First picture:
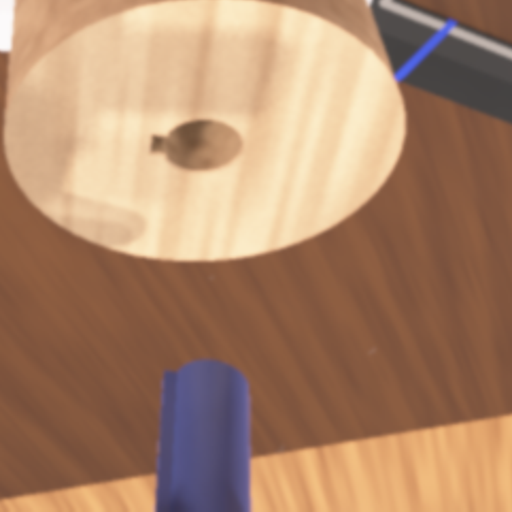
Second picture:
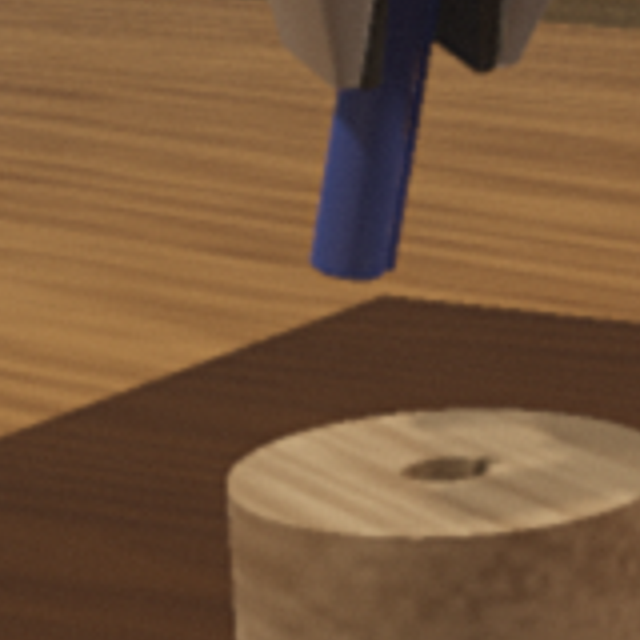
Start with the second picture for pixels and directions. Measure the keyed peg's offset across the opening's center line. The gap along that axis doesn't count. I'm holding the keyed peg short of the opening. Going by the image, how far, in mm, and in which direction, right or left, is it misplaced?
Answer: 8.5 mm, left
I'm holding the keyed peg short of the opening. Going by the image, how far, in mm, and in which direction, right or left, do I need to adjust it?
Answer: 8.5 mm, right
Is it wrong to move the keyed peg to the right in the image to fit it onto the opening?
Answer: No
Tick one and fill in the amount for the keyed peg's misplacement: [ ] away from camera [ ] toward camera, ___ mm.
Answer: Away from camera, 13.7 mm
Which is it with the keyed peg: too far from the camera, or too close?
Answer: Too far from the camera, 13.7 mm.
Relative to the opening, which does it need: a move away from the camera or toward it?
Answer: toward
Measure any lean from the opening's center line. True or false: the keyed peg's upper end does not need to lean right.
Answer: true
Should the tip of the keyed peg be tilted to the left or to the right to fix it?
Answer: The tip should be tilted to the right.
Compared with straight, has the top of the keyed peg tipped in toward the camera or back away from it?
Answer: It has tipped 4 degrees in toward the camera.
